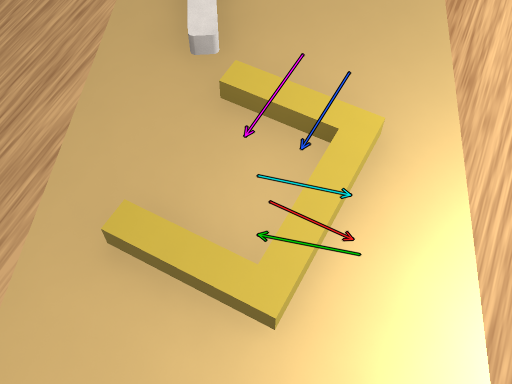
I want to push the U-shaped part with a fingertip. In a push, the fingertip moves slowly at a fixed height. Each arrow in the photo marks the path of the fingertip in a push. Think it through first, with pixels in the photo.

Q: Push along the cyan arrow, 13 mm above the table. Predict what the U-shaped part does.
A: Center of mass: (273, 186)
Path: (258, 175) to (350, 195)
Looking along the push, its line passes 3 mm left of the center of mass.
That leaves almost no lever to turn it.
Answer: It slides along with almost no turn.
